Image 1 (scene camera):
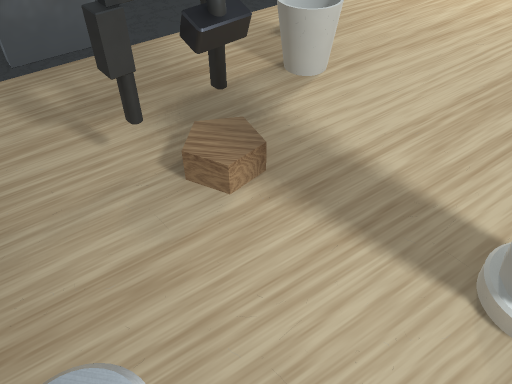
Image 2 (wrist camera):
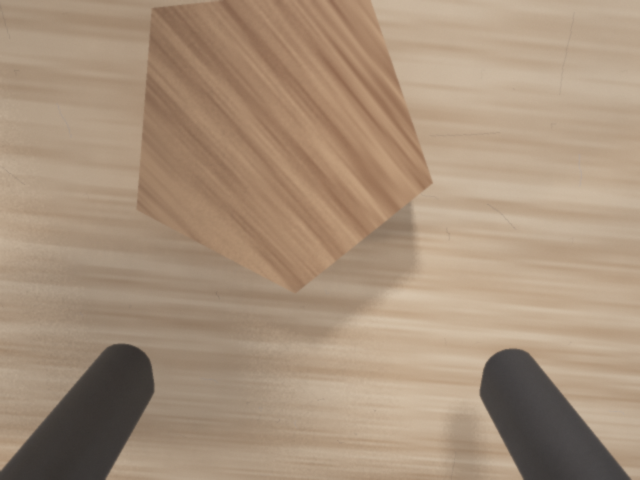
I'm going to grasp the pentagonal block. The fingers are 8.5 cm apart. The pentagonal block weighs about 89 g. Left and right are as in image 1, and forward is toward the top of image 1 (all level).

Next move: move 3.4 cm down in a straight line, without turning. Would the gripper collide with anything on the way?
No.
